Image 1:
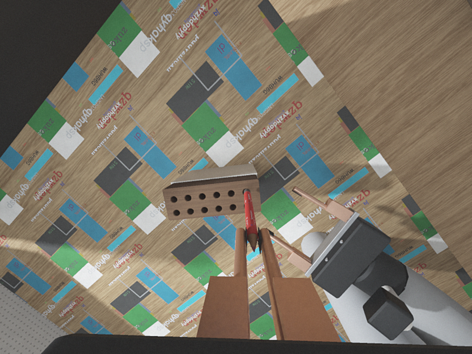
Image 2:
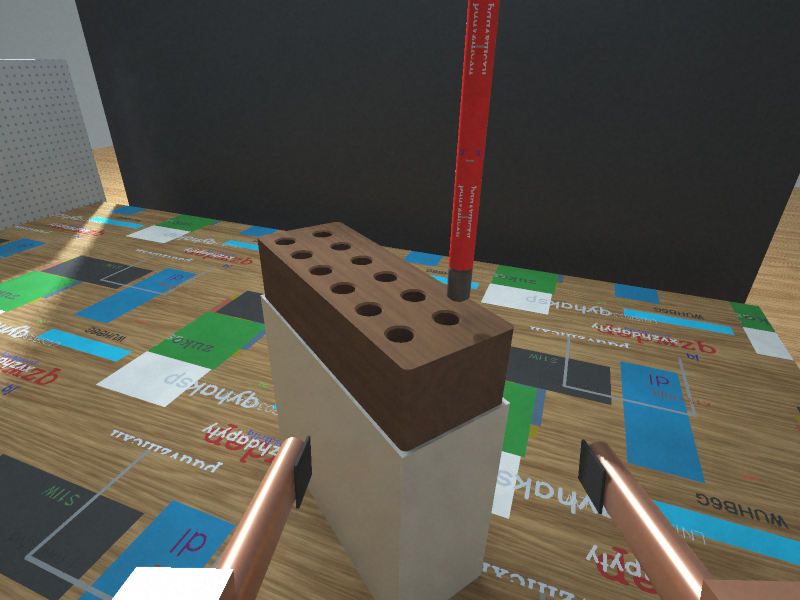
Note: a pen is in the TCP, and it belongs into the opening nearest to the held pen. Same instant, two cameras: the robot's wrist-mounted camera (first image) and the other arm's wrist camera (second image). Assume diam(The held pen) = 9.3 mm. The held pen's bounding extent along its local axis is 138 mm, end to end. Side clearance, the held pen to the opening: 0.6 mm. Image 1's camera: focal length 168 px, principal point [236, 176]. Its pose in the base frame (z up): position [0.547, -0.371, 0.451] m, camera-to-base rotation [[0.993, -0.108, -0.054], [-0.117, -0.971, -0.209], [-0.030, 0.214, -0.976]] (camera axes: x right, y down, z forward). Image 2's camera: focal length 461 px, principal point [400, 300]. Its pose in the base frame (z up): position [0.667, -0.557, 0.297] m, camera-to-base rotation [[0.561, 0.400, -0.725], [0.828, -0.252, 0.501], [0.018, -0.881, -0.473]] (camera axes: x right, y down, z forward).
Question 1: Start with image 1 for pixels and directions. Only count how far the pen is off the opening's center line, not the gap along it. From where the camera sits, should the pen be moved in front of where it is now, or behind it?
behind
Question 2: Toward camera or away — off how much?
3.7 mm toward the camera.
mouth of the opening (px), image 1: [246, 192]
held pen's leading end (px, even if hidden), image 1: [247, 191]
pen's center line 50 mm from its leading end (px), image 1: [248, 204]
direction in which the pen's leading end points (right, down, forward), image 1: [0.03, -0.21, 0.98]
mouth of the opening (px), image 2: [446, 317]
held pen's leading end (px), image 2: [458, 297]
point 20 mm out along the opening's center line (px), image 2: [450, 272]
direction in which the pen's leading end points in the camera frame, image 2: [-0.02, 0.88, 0.47]
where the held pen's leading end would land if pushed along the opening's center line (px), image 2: [456, 316]
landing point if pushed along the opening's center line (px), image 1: [246, 189]
